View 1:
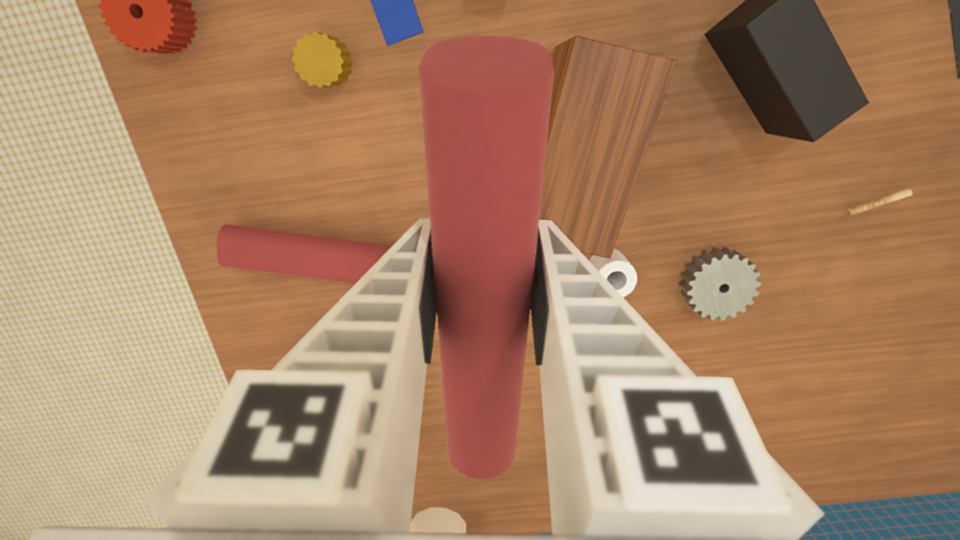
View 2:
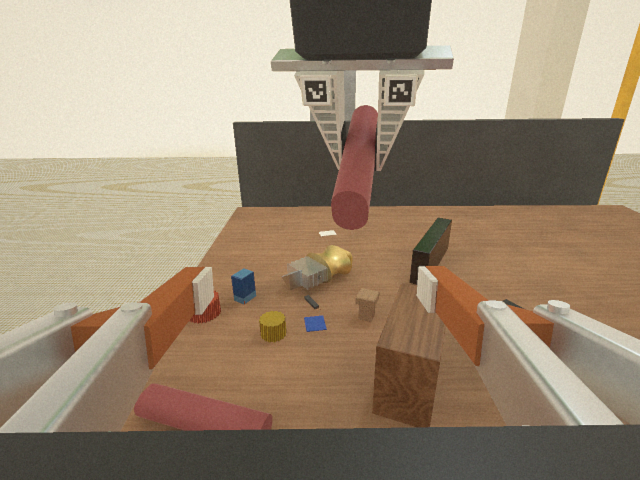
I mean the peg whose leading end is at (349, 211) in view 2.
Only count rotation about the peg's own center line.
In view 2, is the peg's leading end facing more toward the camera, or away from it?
toward
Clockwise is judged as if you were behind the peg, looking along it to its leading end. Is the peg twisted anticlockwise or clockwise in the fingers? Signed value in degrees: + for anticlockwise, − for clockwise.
-2
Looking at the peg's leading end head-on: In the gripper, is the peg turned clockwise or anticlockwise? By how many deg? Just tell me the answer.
2° anticlockwise
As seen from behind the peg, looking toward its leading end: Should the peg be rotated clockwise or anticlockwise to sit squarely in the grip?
anticlockwise
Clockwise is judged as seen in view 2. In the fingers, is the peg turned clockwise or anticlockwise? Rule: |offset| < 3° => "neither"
neither
